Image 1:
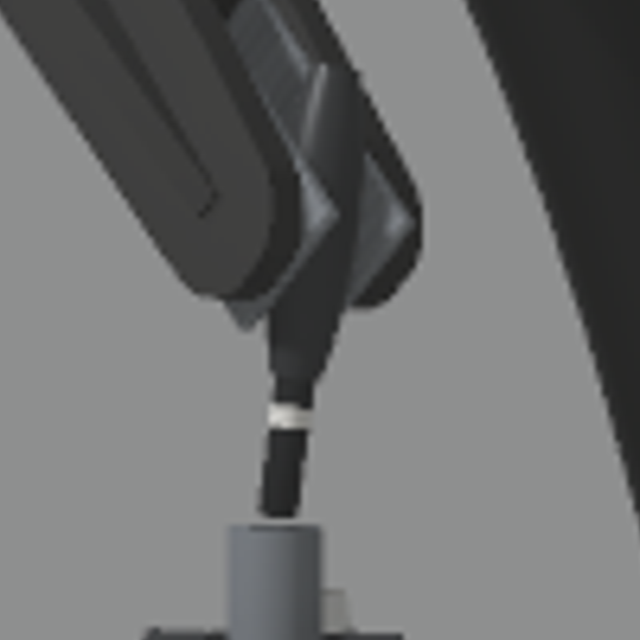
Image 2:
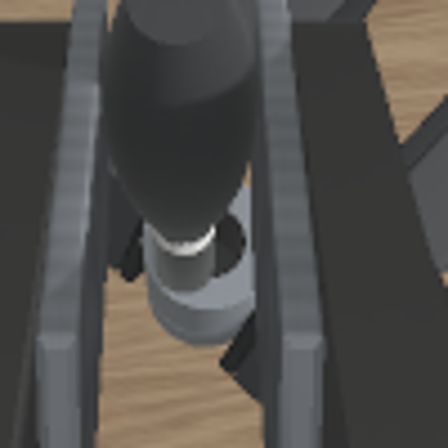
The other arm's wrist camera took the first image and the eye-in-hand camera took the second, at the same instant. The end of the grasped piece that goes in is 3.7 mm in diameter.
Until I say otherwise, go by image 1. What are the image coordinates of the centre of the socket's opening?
[276, 526]
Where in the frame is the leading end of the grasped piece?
[277, 516]
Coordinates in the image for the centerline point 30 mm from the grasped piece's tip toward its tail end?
[321, 181]
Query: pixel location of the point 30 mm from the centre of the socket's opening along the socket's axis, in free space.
[283, 187]
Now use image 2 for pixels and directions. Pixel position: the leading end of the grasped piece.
[184, 265]
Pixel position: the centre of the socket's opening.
[209, 241]
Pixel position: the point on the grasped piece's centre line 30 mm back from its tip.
[179, 83]
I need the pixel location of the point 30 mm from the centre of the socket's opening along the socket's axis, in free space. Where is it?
[218, 145]
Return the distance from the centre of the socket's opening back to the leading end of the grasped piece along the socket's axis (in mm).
0.8 mm
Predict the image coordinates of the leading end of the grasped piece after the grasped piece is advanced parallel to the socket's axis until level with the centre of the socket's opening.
[184, 267]
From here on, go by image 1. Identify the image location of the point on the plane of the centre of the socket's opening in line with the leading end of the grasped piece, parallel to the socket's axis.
[277, 525]
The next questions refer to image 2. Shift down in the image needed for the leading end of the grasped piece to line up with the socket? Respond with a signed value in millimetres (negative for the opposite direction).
-1.6
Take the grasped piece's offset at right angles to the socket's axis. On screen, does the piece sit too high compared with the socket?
No
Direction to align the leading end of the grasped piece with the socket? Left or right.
Right
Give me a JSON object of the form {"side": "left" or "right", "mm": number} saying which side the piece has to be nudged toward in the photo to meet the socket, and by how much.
{"side": "right", "mm": 1.6}
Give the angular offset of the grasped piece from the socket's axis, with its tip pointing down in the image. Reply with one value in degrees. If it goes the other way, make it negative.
8.8
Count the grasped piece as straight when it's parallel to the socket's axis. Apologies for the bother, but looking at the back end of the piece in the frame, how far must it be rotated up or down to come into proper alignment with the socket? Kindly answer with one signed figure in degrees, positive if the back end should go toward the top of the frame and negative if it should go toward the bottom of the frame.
-8.8°
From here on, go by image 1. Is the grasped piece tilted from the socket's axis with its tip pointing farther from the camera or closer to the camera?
Farther
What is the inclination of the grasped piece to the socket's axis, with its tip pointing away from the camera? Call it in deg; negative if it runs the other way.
6.2
